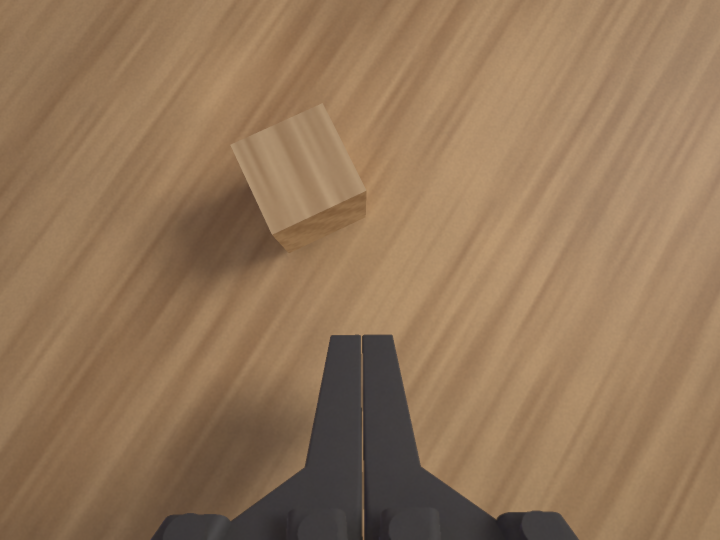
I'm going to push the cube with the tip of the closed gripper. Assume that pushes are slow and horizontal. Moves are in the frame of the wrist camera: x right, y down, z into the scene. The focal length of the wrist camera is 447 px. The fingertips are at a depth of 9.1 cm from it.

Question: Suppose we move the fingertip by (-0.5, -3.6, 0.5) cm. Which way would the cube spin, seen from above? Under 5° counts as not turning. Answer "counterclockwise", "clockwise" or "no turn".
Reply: counterclockwise
